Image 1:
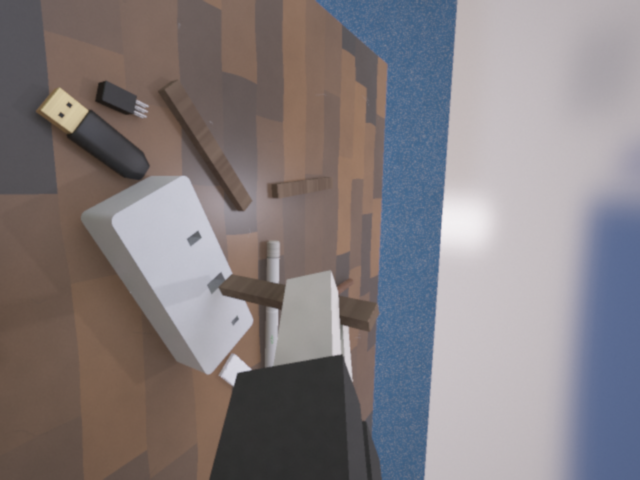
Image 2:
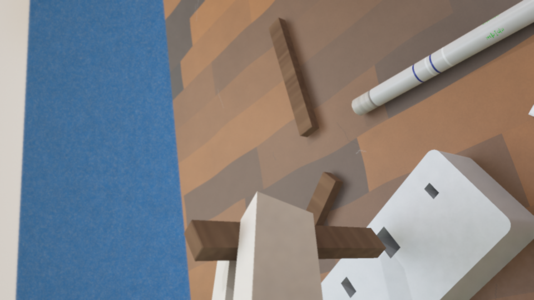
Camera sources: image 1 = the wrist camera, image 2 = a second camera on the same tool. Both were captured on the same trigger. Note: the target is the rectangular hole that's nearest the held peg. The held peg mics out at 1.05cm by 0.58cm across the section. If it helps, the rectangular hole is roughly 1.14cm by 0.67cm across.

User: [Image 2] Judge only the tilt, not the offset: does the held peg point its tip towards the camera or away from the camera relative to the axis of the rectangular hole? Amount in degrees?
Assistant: 0°

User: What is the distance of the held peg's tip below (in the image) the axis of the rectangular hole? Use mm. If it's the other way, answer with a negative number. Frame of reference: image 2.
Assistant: 0

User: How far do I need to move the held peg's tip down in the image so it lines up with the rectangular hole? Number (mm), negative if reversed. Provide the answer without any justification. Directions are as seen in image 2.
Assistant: 0
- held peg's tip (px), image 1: (226, 284)
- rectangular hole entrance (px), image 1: (216, 282)
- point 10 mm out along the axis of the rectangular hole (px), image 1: (230, 285)
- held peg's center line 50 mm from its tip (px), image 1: (306, 302)
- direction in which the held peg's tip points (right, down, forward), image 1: [-0.86, -0.09, 0.51]
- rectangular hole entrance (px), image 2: (387, 242)
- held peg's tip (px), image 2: (374, 242)
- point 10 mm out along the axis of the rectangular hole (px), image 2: (371, 242)
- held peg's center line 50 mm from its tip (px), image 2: (278, 241)
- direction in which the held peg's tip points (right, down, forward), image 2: [0.78, 0.13, 0.62]
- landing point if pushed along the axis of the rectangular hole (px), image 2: (386, 242)
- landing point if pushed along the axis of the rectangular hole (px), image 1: (216, 282)
